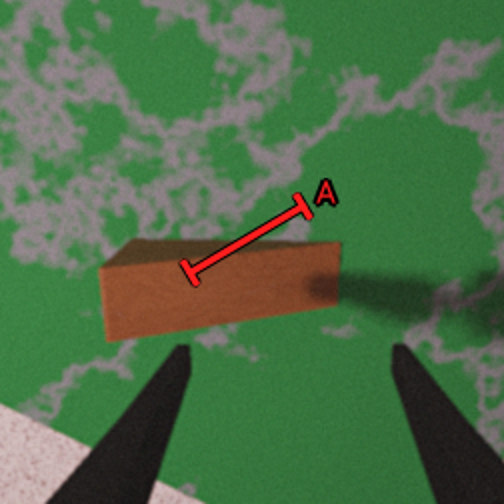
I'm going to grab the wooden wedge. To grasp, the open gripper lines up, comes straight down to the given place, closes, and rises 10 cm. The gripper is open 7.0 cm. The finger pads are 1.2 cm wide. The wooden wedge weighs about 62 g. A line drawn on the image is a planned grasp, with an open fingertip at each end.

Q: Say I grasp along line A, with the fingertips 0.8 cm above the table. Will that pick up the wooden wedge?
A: No.
